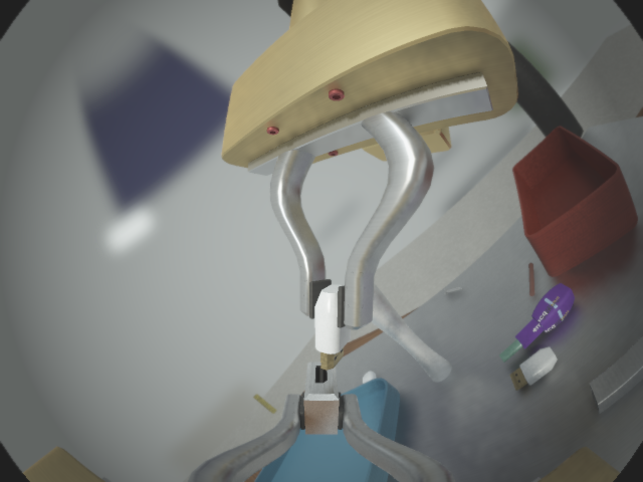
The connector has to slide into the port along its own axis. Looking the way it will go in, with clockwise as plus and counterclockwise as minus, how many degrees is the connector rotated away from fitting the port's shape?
+27.7°

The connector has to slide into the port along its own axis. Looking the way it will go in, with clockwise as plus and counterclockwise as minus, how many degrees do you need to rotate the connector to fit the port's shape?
-27.7°

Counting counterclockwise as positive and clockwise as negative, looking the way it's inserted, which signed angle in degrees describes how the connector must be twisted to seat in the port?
27.7°

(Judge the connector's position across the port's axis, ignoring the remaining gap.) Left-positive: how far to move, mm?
5 mm

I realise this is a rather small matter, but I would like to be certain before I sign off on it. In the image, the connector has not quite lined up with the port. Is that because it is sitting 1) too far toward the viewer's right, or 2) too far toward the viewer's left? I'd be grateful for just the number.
1

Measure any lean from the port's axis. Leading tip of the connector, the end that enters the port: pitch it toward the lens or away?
Toward the lens

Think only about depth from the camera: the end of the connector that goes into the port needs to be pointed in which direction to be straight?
Toward the camera

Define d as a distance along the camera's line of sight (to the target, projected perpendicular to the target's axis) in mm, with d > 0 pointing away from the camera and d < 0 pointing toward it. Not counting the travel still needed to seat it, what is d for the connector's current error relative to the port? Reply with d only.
-2

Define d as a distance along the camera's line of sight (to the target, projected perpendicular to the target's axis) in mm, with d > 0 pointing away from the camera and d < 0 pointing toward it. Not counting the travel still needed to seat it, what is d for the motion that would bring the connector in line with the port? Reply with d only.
2

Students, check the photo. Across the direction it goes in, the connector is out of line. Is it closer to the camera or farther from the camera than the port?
Closer
